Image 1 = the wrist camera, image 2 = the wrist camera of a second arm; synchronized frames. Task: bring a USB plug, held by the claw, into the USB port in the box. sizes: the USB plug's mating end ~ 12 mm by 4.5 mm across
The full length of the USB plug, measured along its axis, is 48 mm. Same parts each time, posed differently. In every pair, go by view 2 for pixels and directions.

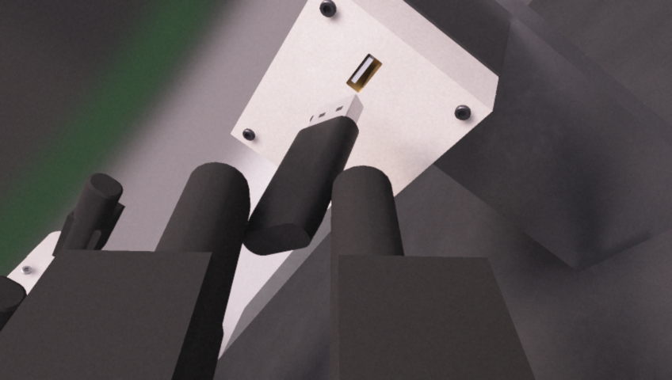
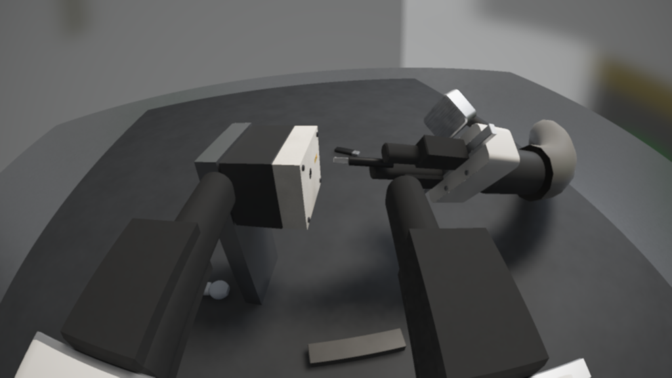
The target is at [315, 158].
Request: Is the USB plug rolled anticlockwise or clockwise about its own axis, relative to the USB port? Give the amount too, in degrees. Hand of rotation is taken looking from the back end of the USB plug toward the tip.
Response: Clockwise, 27.8 degrees

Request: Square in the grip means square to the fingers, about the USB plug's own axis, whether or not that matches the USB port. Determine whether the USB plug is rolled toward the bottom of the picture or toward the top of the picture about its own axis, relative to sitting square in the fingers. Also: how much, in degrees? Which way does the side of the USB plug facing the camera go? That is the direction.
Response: Down, 32.1 degrees
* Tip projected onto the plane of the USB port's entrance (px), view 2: [315, 159]
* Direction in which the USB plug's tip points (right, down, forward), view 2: [-1.00, -0.06, 0.06]

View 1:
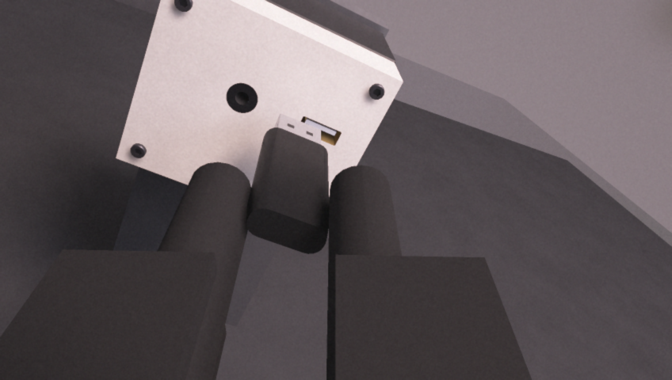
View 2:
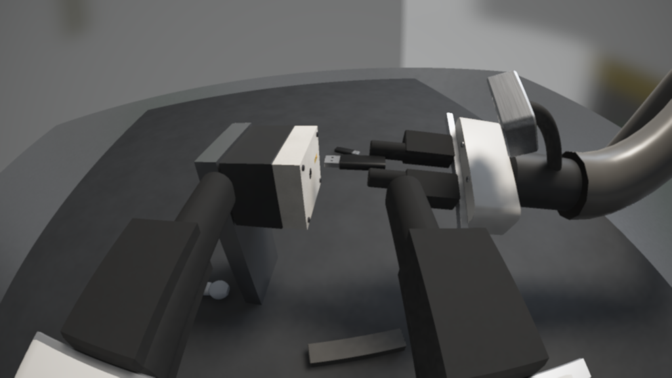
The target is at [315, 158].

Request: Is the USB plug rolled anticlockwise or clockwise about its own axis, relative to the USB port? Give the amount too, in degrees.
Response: Anticlockwise, 0.6 degrees

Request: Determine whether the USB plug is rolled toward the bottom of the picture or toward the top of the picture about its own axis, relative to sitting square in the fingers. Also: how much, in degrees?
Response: Up, 23.4 degrees
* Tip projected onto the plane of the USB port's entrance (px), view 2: [314, 160]
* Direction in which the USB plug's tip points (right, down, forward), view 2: [-0.99, -0.05, 0.11]

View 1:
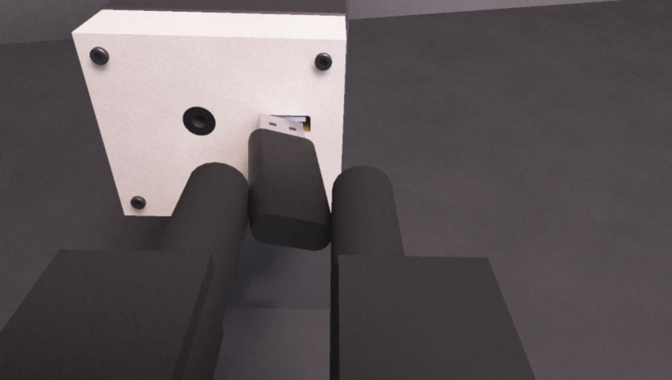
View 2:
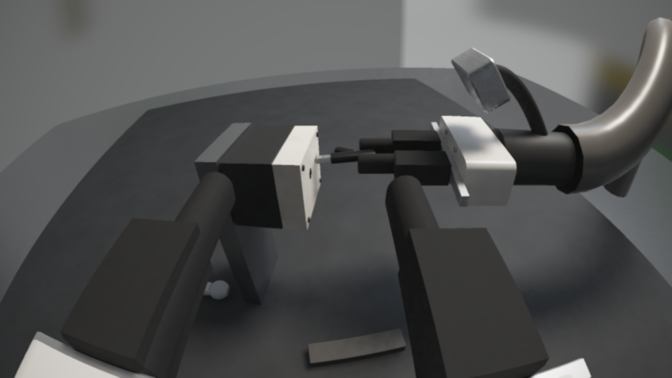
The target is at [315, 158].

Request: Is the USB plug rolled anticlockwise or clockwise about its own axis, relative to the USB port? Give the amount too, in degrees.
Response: Clockwise, 17.3 degrees

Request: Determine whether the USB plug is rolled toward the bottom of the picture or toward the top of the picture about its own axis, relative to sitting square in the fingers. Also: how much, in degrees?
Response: Up, 17.0 degrees
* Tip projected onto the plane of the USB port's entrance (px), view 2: [315, 159]
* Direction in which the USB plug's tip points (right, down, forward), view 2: [-1.00, 0.09, 0.03]

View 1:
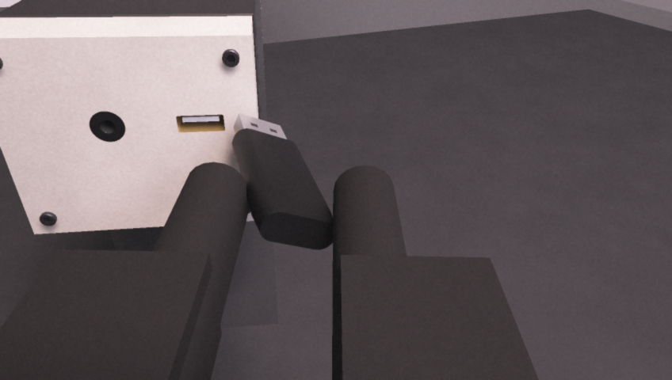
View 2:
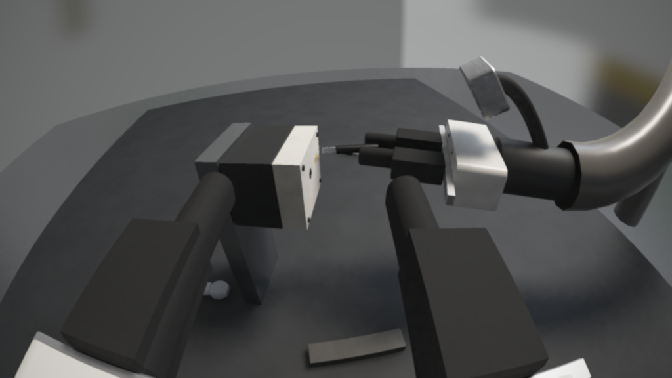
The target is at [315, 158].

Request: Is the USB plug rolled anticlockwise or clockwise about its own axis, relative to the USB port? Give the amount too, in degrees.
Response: Clockwise, 24.2 degrees

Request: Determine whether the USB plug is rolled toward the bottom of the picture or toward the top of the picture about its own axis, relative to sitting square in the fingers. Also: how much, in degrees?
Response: Up, 24.1 degrees
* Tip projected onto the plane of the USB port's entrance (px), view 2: [318, 150]
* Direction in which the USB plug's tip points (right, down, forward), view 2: [-1.00, 0.06, -0.01]
